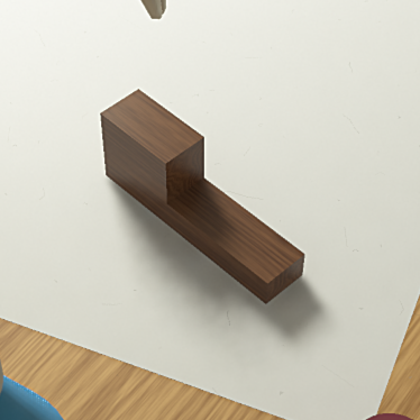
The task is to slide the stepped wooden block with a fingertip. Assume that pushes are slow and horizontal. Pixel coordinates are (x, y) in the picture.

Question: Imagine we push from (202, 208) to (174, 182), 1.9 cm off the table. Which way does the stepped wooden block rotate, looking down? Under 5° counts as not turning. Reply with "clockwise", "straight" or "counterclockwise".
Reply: straight
